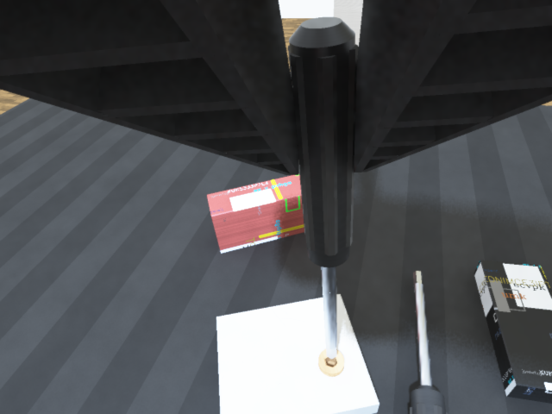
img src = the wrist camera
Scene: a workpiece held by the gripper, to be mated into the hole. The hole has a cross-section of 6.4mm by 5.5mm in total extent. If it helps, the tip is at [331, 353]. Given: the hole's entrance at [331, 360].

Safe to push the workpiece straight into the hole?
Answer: Not yet. Tilt the workpiece's top 2 degrees right, pivoting on its tip. Roll it 14 degrees counterclockwise, as seen from its top. Then push it straight in.

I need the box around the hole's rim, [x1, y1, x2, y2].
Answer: [325, 354, 337, 366]

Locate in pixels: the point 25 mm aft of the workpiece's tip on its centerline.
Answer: [330, 326]

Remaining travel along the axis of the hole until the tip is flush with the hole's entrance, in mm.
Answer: 7 mm

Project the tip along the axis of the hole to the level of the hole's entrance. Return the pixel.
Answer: [331, 360]

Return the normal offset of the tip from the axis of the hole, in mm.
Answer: 0
